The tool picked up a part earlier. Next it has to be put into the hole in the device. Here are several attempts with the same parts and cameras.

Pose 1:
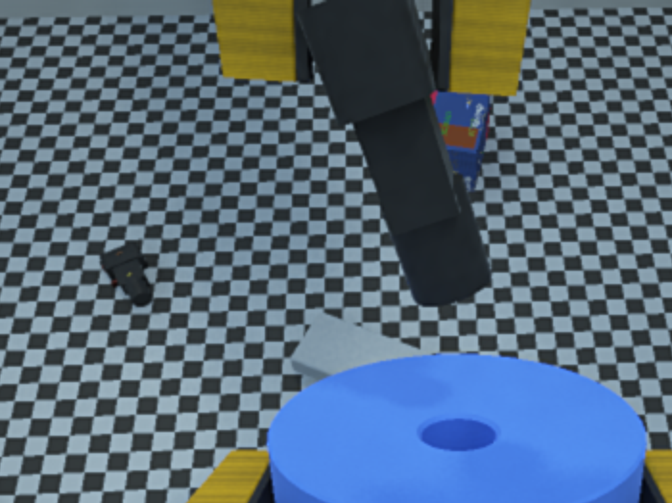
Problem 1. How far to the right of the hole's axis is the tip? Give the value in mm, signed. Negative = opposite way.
-0.8
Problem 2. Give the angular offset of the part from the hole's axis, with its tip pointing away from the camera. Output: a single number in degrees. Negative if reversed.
+4

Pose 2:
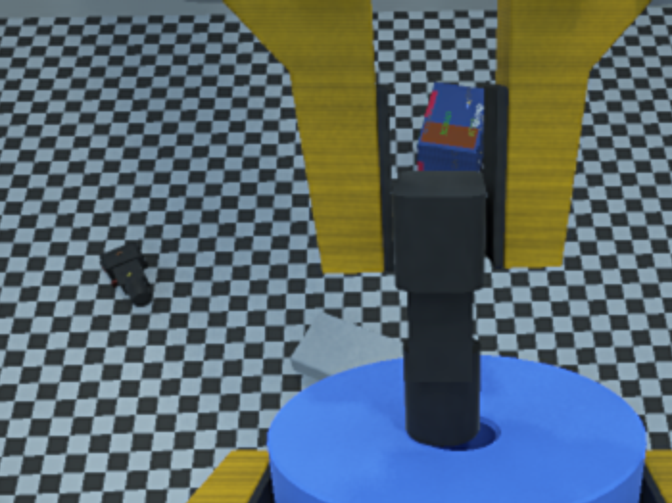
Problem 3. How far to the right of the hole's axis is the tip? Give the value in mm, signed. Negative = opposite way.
-2.8
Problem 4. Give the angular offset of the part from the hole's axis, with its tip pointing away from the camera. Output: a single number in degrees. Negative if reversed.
0

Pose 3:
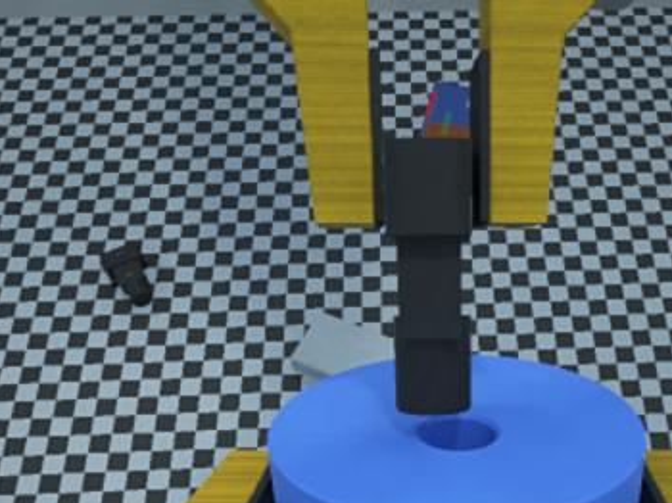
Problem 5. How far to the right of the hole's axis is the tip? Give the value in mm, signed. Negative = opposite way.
-4.2
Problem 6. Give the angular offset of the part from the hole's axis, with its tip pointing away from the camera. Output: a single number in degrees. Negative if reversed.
-15

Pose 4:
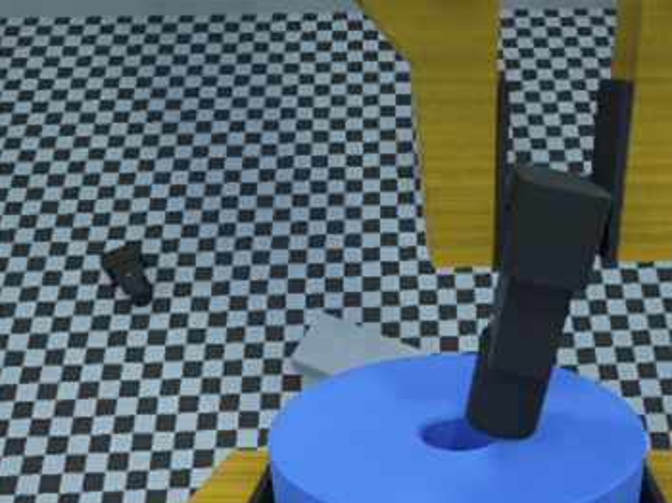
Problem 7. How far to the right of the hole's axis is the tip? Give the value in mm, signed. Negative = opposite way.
+7.1
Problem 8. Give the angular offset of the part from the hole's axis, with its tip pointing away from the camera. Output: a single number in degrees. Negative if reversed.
-1

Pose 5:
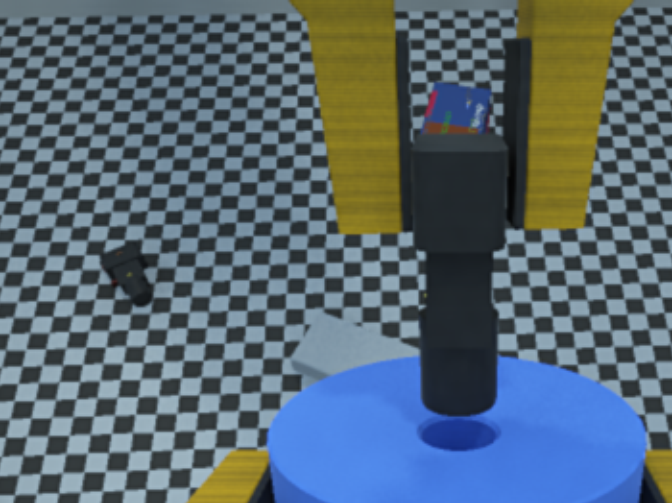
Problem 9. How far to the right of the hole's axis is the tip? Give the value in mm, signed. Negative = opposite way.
0.0
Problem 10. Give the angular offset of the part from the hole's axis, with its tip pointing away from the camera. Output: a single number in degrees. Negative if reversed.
0

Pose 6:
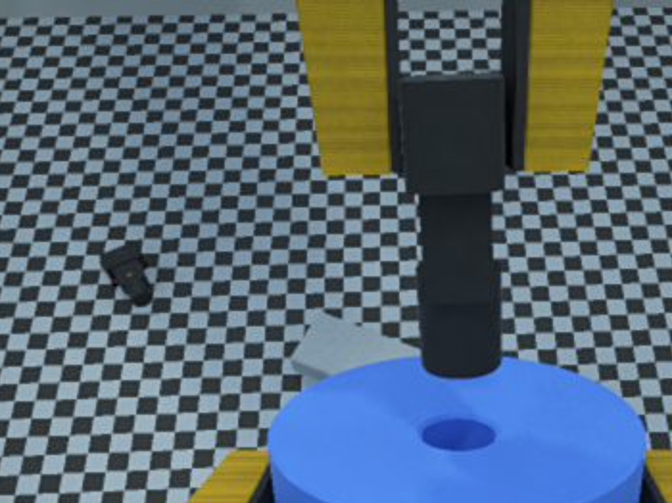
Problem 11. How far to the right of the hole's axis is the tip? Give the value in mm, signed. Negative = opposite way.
+0.5
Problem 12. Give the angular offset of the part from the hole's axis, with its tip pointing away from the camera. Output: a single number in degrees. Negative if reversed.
0

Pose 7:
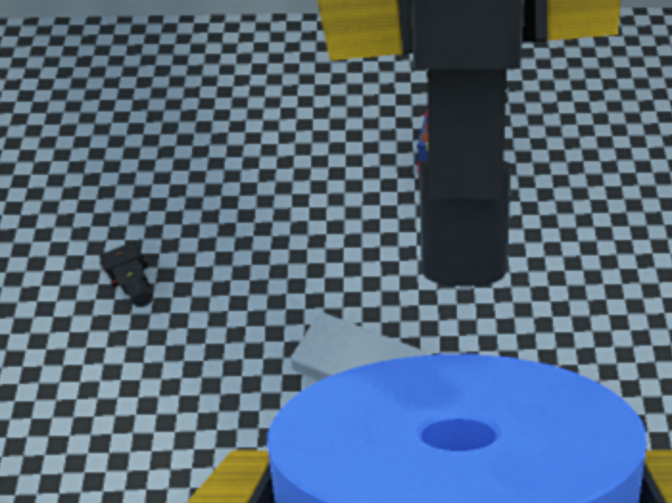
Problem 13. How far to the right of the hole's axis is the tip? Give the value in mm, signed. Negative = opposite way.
+0.8
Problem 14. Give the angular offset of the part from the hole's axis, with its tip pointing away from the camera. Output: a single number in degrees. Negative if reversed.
+2

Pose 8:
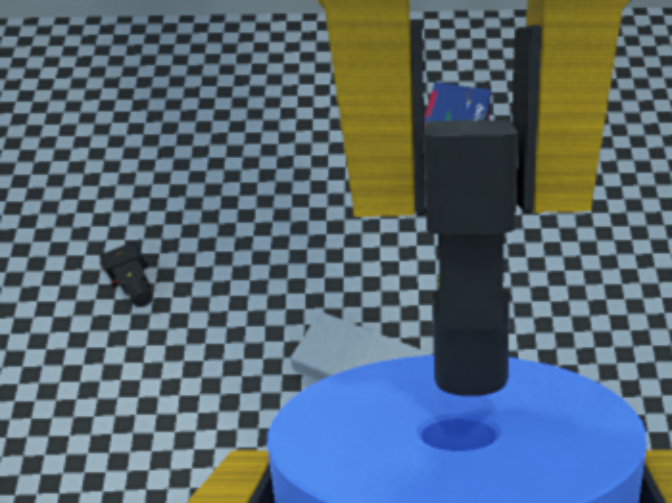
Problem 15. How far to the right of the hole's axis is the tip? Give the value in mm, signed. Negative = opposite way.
+2.1
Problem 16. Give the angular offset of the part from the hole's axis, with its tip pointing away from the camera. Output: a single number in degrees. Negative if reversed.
0
